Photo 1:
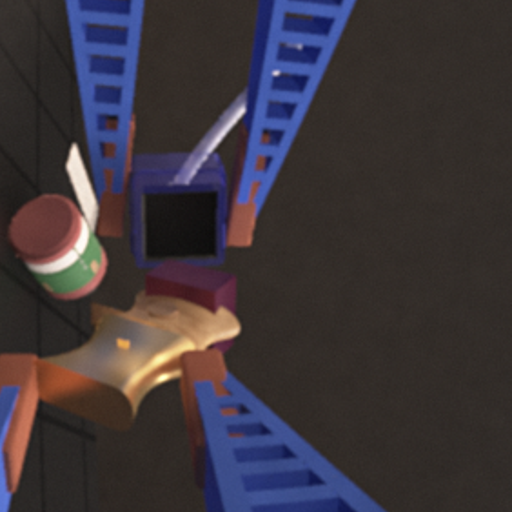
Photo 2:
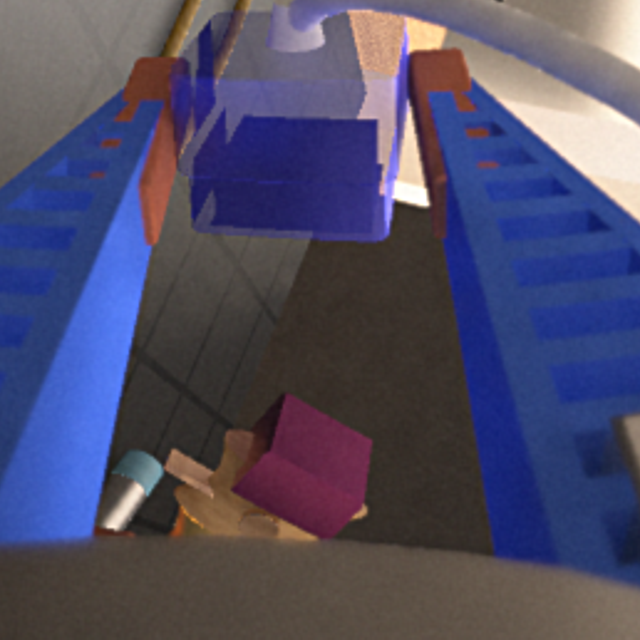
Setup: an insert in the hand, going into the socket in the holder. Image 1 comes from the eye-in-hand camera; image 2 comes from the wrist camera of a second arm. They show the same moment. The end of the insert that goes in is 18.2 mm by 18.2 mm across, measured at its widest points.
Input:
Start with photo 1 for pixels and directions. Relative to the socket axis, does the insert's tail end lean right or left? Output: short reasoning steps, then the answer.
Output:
Leading end at (202, 300)
30 mm back along its center line: (133, 354)
If it were straight, that would be at (216, 372)
The difference has a component of 79.8 px left
At about 4.83 px/mm, that's 79.8 / 4.83 = 16.5 mm
Its tail end leans asin(16.5 / 30) = 33° that way, so its leading end points right
Answer: left
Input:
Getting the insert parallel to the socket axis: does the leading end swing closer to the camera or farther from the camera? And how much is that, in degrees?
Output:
closer, 10 deg
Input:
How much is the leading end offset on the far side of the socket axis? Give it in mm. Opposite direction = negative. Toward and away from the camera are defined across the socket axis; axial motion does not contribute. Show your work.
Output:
Photo 1: leading end at (202, 300), socket at (179, 226)
Photo 2: leading end at (323, 446), socket at (301, 194)
Let g be the gap along the axis, d the offset away from photo 1's camera, and s the offset to the right in photo 1
s ≈ 2.5 mm
In photo 1 it looks 18.4 mm out along the axis: 0.42 g + 0.91 d - 0.01 s = 18.4
In photo 2 it looks 43.1 mm out along the axis: 0.89 g - 0.43 d + 0.15 s = 43.1
Solving: g = 47.3 mm, d = -1.6 mm
Answer: -1.6
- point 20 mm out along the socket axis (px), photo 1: (185, 257)
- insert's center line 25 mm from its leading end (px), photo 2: (243, 528)
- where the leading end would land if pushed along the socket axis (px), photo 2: (314, 201)
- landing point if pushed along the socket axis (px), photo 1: (187, 220)
